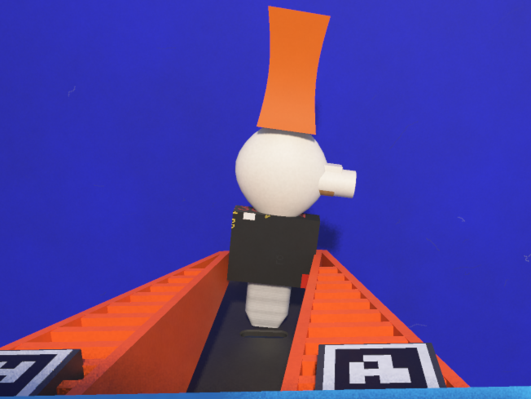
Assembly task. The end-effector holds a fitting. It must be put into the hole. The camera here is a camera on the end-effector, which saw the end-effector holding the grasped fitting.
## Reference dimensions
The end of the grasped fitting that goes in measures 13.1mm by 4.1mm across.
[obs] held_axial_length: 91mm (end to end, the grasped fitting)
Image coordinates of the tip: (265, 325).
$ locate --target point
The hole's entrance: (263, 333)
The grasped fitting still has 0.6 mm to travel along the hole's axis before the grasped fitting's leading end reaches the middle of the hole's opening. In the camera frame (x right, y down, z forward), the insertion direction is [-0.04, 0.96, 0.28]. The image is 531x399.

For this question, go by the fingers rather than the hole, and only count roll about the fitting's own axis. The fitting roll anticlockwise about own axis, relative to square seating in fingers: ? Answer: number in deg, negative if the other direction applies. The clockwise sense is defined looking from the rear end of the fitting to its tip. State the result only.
4
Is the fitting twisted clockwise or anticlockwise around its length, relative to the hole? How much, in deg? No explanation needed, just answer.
anticlockwise, 5°
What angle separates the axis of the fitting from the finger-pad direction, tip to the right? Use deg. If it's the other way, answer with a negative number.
-9
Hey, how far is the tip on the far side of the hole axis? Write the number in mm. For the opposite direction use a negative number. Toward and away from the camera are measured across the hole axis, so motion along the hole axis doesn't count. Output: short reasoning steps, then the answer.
Tip at (265, 325), hole at (263, 333)
Gap along the axis ≈ 0.6 mm
Pushed straight in, it lands at (265, 327)
Its miss has a component of 6.7 px further from the camera
Scale that way ≈ 1.38 px/mm
Offset = 6.7 / 1.38 = 4.9 mm
So: 4.9
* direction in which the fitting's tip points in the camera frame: [-0.14, 0.95, 0.27]
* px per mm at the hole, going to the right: 3.4
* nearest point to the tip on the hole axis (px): (263, 332)
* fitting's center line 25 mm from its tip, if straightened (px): (264, 247)
